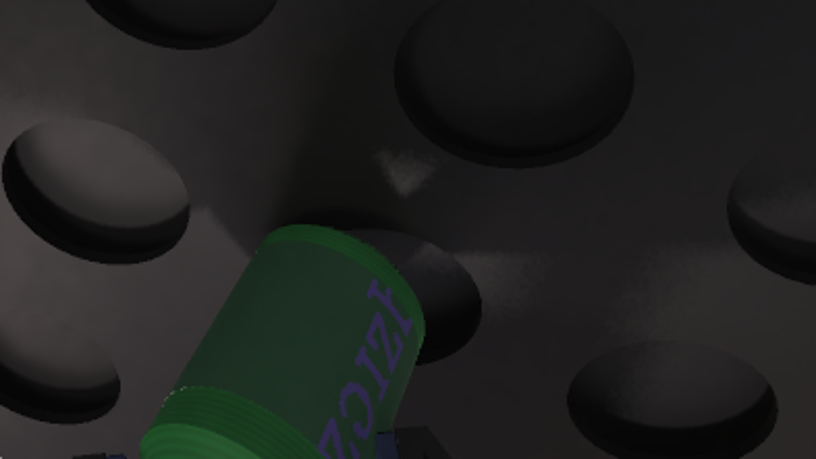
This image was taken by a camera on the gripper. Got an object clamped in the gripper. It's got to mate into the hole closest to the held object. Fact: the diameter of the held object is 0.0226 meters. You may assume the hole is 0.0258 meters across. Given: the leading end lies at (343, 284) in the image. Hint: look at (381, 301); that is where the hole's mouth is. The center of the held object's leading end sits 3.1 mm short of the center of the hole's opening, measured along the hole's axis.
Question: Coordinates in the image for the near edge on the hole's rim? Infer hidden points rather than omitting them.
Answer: (388, 230)
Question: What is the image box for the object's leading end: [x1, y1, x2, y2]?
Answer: [277, 225, 413, 340]
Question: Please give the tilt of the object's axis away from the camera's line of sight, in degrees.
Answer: 54
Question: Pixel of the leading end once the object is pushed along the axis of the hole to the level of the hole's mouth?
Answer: (345, 264)
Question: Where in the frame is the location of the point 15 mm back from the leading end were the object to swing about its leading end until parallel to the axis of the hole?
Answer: (330, 397)
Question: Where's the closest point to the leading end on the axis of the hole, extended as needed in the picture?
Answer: (379, 321)
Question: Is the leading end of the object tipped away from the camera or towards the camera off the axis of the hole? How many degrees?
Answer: 1 degree towards
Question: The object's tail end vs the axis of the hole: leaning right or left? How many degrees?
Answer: 17 degrees left
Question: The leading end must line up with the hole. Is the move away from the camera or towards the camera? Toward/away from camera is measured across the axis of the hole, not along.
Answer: away
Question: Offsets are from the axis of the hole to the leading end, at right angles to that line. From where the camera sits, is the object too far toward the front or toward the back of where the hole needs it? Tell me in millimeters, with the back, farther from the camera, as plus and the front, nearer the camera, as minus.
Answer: -5.8 mm
